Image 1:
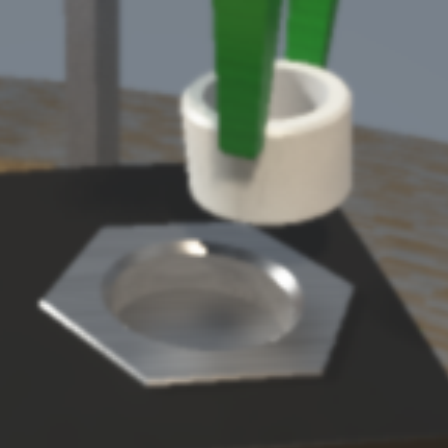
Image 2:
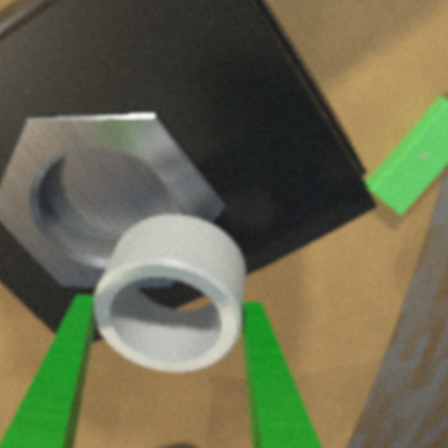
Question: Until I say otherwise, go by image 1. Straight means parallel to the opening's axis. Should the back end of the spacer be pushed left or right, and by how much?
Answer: Right, 8°
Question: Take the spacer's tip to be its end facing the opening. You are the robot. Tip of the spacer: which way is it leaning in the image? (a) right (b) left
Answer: a
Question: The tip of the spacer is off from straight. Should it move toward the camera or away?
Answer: toward
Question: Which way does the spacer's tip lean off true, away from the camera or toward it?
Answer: Away
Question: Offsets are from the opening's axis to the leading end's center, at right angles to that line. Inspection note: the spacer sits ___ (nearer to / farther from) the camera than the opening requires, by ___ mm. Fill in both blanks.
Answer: Farther from, 17 mm
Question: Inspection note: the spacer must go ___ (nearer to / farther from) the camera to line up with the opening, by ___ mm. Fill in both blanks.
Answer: Nearer to, 17 mm
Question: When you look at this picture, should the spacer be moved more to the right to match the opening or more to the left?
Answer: left
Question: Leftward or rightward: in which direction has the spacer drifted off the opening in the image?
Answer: Rightward
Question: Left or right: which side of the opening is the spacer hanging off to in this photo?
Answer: right
